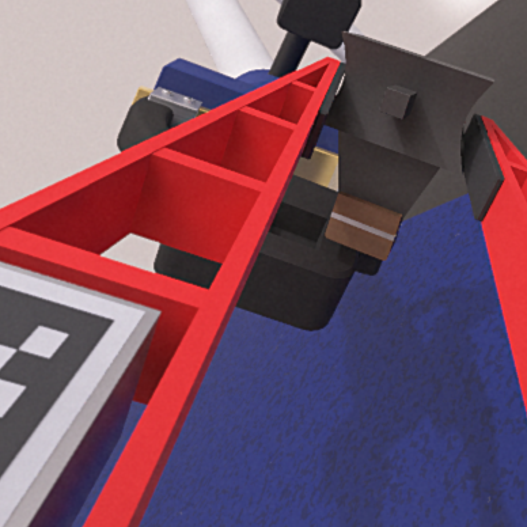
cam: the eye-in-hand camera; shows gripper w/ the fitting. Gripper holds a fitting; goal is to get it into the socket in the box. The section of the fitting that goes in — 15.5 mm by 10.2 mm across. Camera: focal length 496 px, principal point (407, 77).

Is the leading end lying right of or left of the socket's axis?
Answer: Right

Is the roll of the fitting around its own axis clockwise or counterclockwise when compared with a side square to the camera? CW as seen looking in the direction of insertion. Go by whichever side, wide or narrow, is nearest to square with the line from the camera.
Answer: Clockwise

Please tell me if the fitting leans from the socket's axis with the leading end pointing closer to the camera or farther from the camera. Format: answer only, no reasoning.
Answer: Closer

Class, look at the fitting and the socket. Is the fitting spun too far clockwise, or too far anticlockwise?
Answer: clockwise

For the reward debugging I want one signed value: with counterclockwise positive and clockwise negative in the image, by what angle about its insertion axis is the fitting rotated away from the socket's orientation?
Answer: -14°

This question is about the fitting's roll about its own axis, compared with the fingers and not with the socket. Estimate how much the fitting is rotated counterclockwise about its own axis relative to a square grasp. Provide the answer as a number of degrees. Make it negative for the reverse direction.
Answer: -15

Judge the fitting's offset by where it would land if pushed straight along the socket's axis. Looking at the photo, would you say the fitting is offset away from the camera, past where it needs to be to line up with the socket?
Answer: No

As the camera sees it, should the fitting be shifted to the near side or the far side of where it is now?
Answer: the far side

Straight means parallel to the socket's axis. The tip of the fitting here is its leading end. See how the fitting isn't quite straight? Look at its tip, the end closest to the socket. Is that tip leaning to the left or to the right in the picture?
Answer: Right

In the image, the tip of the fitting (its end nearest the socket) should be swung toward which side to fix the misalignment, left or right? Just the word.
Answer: left
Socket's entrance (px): (290, 221)
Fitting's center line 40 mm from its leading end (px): (411, 85)
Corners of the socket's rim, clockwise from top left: (263, 194), (327, 218), (319, 250), (247, 224)
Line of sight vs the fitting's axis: 66°
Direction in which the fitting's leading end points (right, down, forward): [-0.31, 0.95, 0.09]
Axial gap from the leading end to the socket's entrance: 0.005 m
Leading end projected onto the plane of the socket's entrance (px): (353, 255)
